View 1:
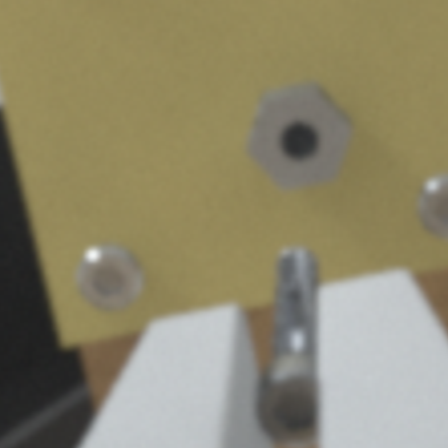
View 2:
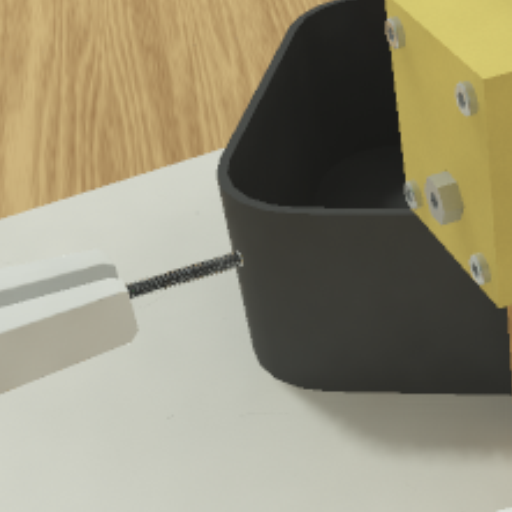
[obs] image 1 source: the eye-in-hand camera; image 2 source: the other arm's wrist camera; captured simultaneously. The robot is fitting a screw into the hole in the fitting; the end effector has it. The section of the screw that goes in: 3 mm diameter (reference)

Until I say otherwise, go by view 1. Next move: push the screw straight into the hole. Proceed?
Yes. It's lined up and straight, so slide it straight in.
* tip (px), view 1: (297, 267)
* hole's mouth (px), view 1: (299, 141)
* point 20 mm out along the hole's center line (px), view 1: (299, 205)
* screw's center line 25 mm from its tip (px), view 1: (297, 398)
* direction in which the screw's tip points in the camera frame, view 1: [-0.02, -0.21, 0.98]
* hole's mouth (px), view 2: (434, 201)
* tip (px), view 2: (241, 258)
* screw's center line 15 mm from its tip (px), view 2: (154, 284)
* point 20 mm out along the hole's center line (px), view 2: (328, 232)
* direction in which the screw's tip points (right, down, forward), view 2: [0.89, -0.31, 0.33]
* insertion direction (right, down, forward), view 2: [0.89, -0.31, 0.33]
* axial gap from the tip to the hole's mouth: 35.8 mm
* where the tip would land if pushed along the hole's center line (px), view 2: (434, 200)
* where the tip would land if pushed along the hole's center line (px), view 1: (298, 140)
